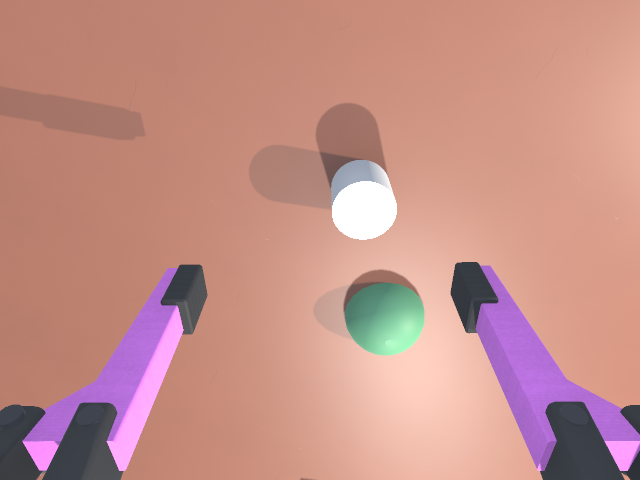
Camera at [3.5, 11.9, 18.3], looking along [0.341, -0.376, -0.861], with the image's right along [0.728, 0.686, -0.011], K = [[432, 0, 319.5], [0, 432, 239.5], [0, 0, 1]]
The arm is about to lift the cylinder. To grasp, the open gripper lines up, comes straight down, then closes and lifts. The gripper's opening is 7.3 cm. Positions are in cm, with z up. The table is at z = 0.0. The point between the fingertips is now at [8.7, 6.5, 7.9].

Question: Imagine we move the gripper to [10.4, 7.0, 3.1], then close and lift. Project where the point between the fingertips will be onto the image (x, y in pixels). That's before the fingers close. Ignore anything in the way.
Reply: [366, 224]

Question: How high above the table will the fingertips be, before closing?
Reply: 3.1 cm

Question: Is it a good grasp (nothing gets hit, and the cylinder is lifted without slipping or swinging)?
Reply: No

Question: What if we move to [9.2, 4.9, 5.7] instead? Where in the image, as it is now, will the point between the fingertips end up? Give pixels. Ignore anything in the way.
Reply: [304, 277]

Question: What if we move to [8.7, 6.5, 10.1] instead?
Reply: [328, 331]

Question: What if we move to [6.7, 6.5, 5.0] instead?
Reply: [284, 194]

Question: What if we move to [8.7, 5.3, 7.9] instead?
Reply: [300, 303]
